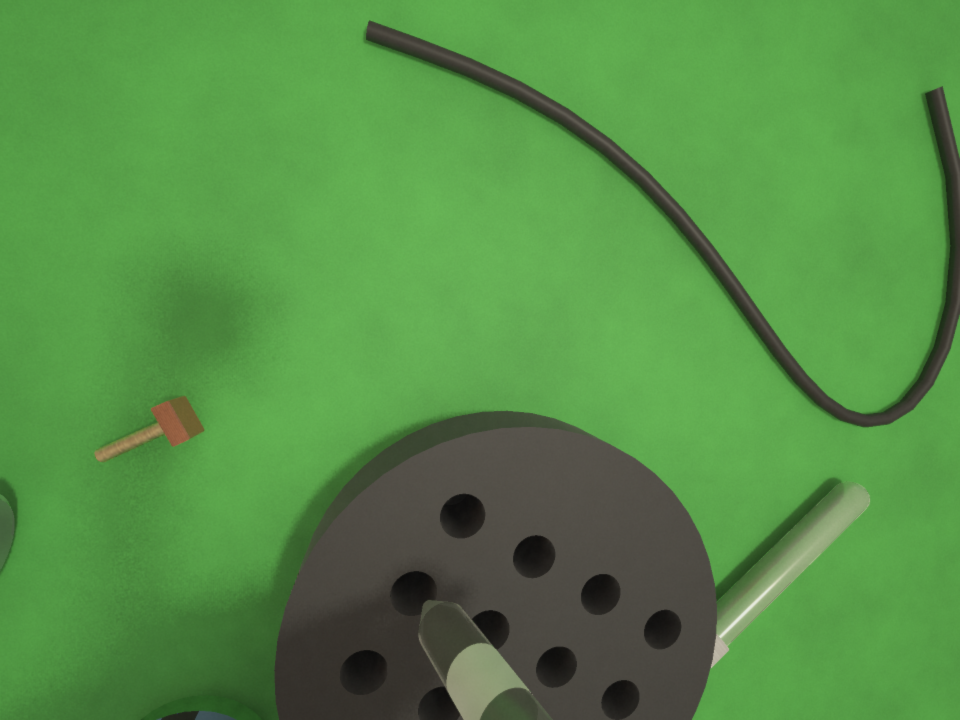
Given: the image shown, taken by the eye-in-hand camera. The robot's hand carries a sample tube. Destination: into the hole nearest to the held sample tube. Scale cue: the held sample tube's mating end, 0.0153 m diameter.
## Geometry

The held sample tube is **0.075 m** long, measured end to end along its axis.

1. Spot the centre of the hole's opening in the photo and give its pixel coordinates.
[413, 593]
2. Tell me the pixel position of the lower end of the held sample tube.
[428, 605]
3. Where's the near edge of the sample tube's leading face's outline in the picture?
[427, 600]
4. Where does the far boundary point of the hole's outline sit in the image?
[416, 615]
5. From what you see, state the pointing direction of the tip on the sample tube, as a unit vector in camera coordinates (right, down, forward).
[-0.44, -0.03, 0.90]
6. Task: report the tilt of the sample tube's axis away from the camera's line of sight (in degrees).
33°
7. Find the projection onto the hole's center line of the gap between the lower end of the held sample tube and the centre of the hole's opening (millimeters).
9.3 mm
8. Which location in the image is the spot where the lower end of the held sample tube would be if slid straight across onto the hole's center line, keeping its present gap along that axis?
[415, 608]
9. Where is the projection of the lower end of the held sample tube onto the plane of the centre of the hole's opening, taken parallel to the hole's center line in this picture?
[426, 591]
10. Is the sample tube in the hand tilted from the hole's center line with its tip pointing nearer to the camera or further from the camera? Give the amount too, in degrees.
Further, 1°
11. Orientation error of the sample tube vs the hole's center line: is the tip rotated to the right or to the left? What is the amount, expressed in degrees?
Left, 14°
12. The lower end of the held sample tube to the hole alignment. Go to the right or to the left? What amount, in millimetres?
Left, 4.2 mm
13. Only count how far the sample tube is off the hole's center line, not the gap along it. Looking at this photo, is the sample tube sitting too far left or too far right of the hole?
It's sitting too far right.
